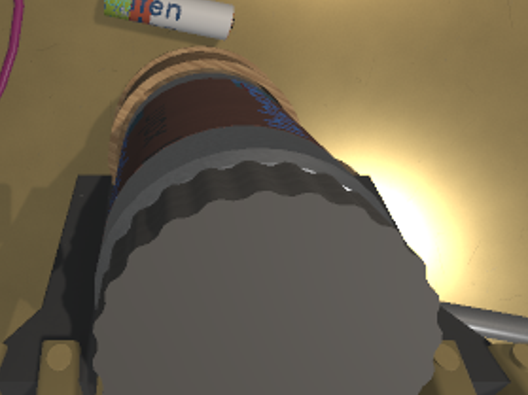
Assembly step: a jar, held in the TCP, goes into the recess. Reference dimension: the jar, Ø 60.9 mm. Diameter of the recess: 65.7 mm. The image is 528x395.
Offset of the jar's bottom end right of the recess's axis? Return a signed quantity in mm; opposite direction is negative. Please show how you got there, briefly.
Leading end at (206, 154), recess at (206, 157)
Gap along the axis ≈ 1.6 mm
Pushed straight in, it lands at (206, 152)
Its miss has a component of 1.4 px right
Scale that way ≈ 2.75 px/mm
Offset = 1.4 / 2.75 = 0.5 mm
Final answer: 0.5
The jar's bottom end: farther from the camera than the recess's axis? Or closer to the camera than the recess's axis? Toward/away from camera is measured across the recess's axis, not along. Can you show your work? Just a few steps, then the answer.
Leading end at (206, 154), recess at (206, 157)
Gap along the axis ≈ 1.6 mm
Pushed straight in, it lands at (206, 152)
Its miss has a component of 4.2 px closer to the camera
Scale that way ≈ 2.61 px/mm
Offset = 4.2 / 2.61 = 1.6 mm
Final answer: Closer
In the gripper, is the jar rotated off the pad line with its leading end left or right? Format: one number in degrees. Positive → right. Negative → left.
-1
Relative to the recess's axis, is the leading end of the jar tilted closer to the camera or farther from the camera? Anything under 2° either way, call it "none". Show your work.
If it were straight, the jar would be seen about 19° from end-on
It's seen about 22° from end-on
Its rear end leans 22 - 19 = 3° farther from the camera, so its leading end points closer to the camera
Final answer: Closer
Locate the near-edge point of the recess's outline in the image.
(181, 72)
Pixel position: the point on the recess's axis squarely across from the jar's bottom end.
(206, 158)
